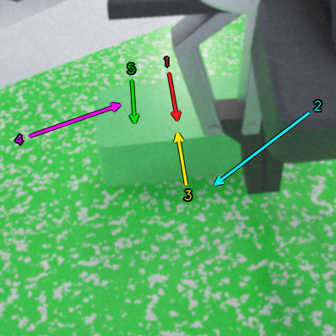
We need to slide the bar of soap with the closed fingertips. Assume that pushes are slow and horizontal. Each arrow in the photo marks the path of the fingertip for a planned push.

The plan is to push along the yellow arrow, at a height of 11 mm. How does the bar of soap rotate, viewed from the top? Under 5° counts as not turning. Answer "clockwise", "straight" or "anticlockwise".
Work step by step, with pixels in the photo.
The push goes from [186, 184] to [177, 134].
In the photo, it goes mostly up.
The center of mass is at [179, 127].
The push's line passes through the center of mass.
Pushing up, through the center of mass, slides it with almost no turn.
Answer: straight
